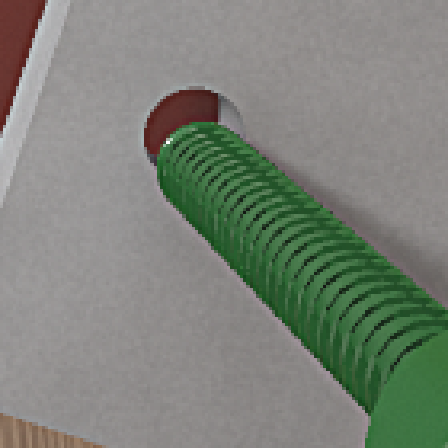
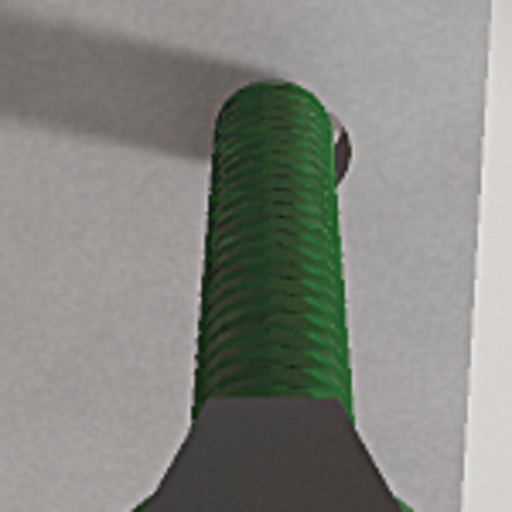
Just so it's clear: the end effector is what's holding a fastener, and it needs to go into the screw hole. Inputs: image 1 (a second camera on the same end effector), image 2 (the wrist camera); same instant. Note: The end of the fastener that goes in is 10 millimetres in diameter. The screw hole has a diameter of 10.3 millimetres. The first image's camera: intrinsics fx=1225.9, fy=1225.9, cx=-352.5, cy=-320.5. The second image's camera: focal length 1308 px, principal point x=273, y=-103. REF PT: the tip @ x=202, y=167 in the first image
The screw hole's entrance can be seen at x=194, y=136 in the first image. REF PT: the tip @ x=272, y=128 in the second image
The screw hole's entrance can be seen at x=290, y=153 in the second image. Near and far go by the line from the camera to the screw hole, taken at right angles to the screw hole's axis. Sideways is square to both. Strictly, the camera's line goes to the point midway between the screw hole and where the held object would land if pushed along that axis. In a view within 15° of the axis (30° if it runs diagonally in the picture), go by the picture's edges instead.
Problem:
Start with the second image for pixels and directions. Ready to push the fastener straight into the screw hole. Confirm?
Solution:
No. Tilt the fastener's tail end 3° toward the viewer, pivoting on its tip. Shift the fastener 1.3 mm to the right and 2.7 mm away from the viewer. Then push it straight in.
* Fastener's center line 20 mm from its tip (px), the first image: x=306, y=265
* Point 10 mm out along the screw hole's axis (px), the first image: x=237, y=183
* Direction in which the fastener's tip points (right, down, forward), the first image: [0.00, -0.03, 1.00]
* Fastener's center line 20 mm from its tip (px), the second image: x=272, y=285
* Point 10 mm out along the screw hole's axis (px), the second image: x=295, y=220
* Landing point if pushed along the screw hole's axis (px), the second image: x=272, y=126
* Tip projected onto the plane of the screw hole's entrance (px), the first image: x=200, y=165
